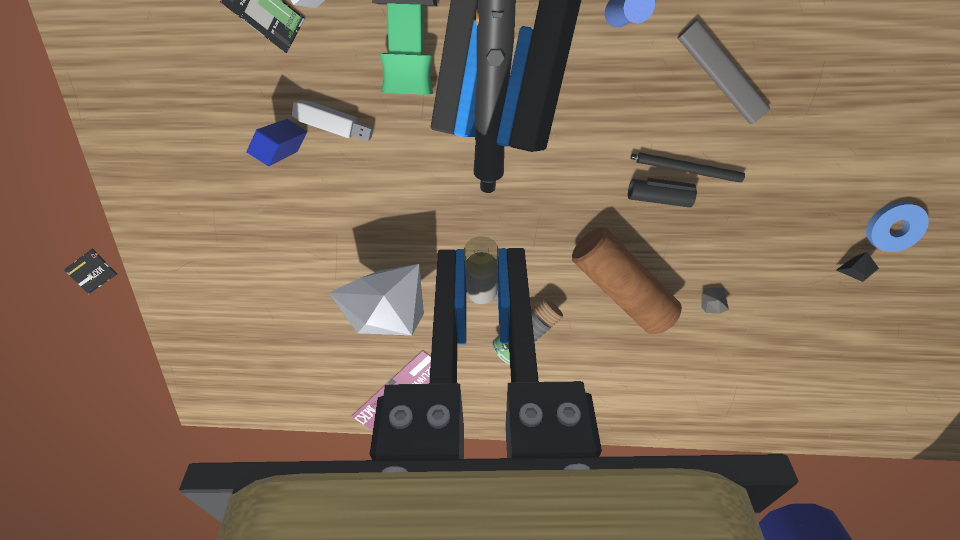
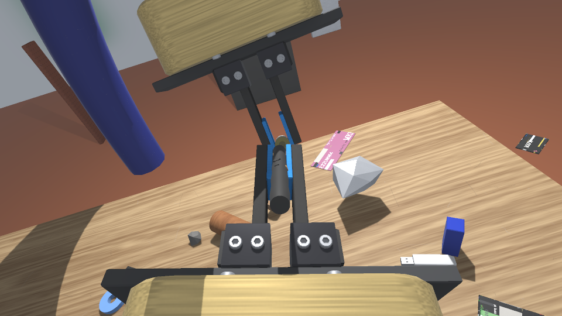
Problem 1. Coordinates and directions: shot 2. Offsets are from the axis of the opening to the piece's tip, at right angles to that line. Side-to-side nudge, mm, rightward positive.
1.9 mm
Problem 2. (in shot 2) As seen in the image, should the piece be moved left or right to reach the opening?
Right
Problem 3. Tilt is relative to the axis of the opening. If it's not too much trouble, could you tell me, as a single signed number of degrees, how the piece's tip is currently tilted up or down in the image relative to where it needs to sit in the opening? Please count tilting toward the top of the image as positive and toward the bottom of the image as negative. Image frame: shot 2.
+8.1°
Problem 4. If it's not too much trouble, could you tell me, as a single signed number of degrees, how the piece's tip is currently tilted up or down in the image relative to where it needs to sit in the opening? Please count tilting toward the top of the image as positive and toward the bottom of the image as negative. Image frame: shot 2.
+8.1°
